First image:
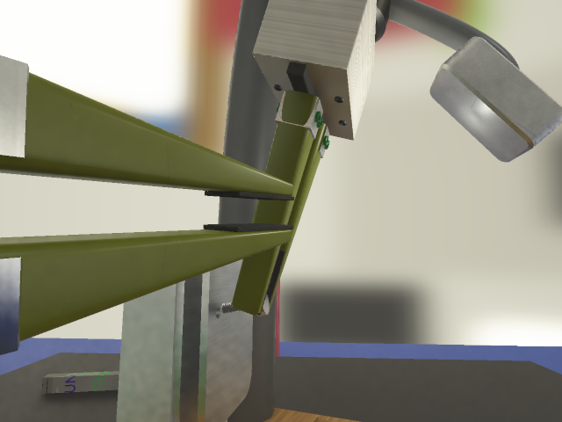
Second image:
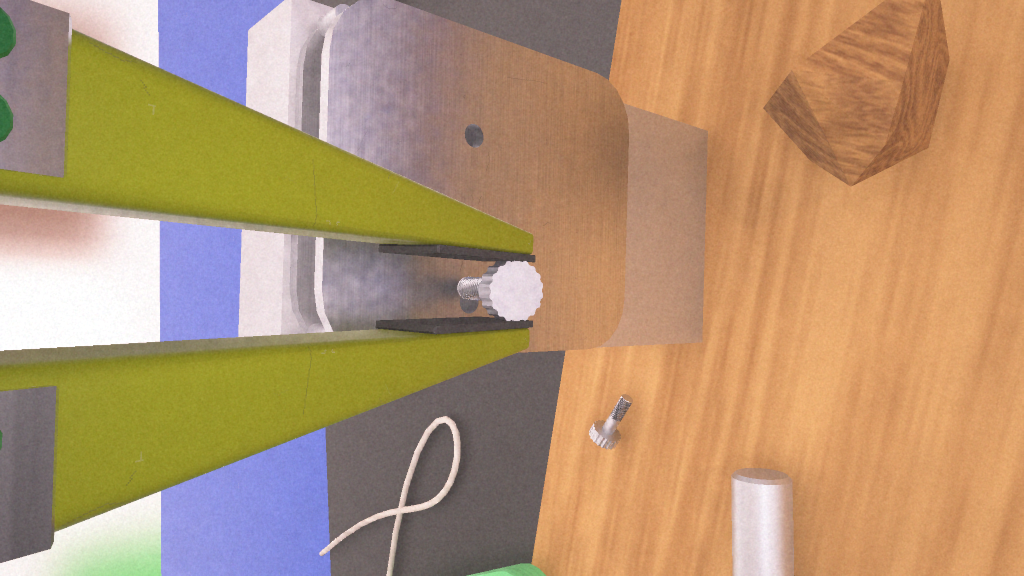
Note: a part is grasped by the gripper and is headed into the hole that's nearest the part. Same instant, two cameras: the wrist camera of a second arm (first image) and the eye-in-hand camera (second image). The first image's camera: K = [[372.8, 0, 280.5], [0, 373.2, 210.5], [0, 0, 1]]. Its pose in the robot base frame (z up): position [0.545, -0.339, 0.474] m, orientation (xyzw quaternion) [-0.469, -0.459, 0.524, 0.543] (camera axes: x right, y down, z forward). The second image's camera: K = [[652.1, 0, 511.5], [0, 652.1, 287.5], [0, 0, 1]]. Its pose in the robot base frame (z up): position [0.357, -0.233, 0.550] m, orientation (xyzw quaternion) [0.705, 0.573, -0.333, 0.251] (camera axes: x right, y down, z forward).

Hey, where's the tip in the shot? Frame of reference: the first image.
(223, 308)
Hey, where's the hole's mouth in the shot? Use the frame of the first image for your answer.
(218, 313)
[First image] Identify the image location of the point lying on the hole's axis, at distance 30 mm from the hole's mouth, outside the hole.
(269, 315)
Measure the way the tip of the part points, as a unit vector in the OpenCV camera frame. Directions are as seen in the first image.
[-0.96, 0.20, 0.19]
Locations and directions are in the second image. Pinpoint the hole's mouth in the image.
(469, 301)
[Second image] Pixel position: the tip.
(467, 287)
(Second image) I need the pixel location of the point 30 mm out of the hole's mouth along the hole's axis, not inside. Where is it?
(547, 305)
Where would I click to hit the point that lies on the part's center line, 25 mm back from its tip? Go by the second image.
(515, 290)
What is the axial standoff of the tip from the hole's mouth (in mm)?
1.7 mm
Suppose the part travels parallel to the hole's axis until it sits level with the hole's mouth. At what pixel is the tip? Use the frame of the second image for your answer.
(463, 287)
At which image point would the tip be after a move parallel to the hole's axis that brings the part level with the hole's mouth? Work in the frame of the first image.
(220, 308)
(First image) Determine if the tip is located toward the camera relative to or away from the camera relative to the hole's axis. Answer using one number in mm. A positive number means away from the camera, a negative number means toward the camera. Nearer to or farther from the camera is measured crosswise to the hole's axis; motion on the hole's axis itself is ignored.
+3.3
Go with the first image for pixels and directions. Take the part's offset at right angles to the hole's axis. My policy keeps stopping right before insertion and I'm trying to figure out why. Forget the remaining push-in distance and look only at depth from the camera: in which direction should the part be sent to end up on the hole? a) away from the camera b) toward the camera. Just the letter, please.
b
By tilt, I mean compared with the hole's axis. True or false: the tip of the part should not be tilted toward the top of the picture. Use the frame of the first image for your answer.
False
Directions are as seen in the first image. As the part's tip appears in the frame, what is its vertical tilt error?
Tip tilted down
